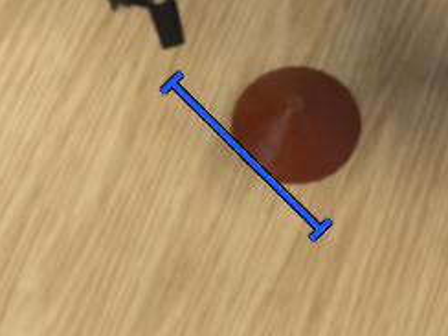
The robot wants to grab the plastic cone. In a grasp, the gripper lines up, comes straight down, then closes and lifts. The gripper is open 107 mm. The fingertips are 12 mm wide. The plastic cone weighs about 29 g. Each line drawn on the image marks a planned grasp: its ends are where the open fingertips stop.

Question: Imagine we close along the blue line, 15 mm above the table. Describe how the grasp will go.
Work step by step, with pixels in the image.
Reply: Open fingertips: (171, 82) and (320, 229)
Way in: clear.
Between the pads: nothing. They close 10 mm short of it.
Answer: The fingers miss it, and close on air.
